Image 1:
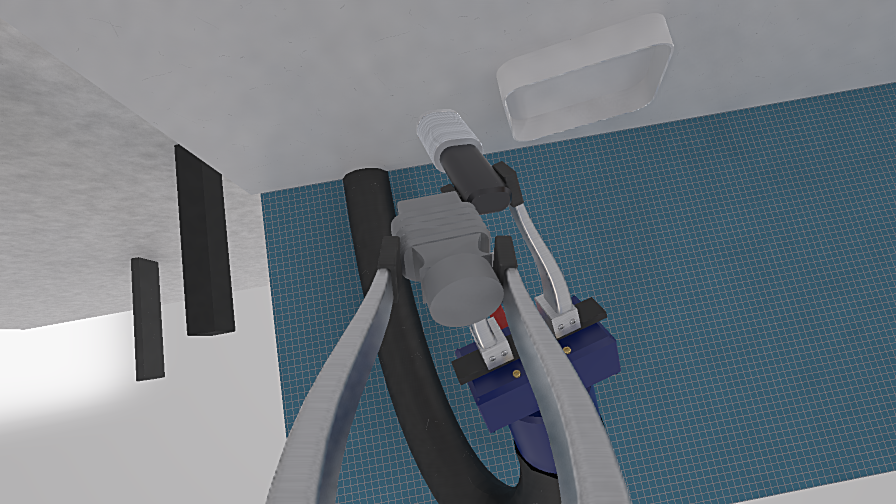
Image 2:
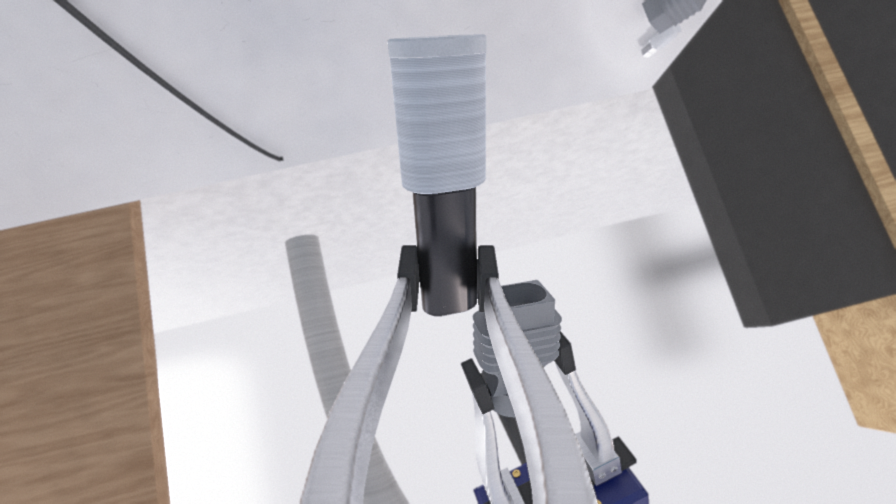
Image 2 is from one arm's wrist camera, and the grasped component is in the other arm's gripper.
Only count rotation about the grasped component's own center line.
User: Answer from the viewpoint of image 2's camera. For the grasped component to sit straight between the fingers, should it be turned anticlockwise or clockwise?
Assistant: Anticlockwise

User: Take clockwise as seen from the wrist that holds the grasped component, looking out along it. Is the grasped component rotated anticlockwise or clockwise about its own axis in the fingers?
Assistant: Anticlockwise

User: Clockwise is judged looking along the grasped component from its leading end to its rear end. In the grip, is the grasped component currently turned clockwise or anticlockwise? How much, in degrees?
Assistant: 3° clockwise
